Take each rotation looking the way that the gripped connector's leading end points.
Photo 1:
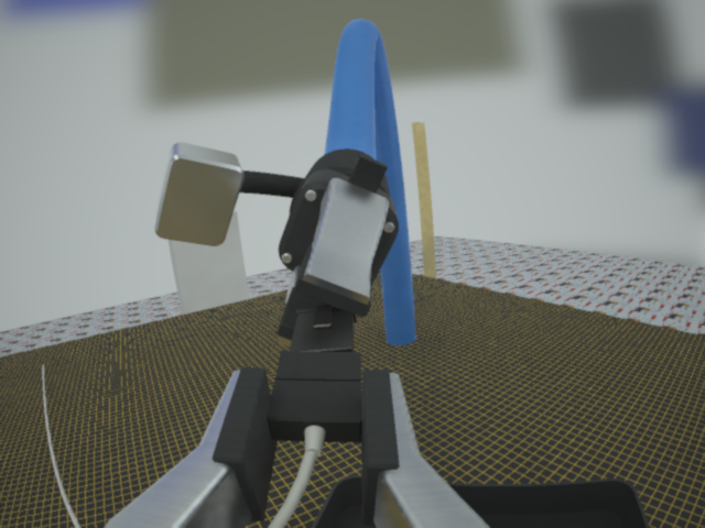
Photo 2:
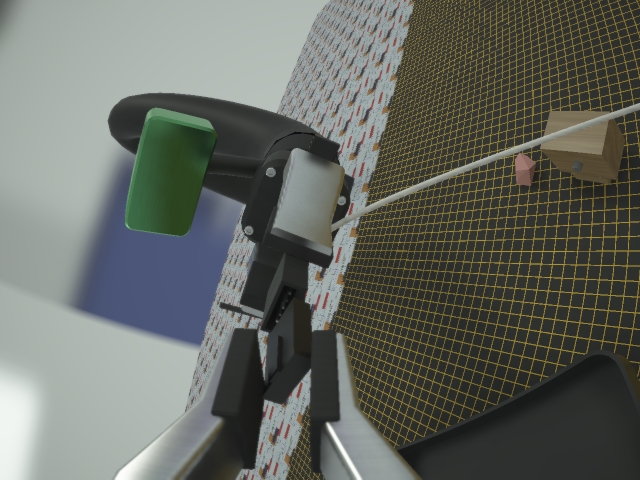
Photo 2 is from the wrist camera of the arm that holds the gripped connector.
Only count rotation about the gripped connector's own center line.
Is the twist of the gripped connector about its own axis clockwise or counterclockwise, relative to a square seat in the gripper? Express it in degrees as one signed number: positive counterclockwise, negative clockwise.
-29

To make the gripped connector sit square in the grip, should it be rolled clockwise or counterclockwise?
counterclockwise

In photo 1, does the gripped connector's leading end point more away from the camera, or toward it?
toward
